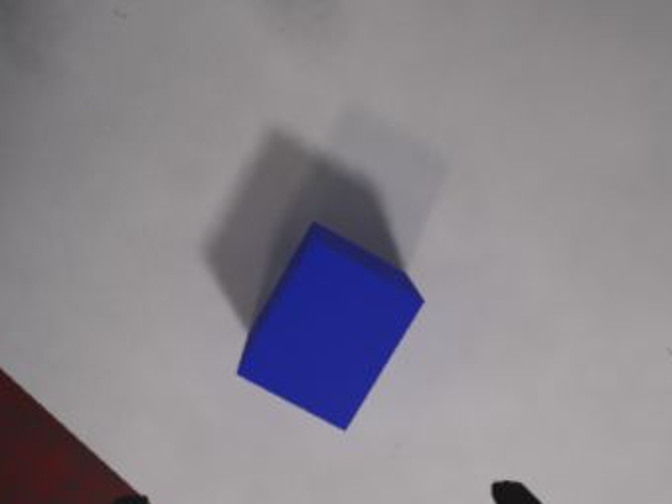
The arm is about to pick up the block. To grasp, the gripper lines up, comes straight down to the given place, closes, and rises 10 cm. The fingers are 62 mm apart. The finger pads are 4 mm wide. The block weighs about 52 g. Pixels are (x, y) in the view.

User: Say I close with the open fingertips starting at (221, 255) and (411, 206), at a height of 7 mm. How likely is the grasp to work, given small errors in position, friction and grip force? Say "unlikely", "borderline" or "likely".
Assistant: unlikely
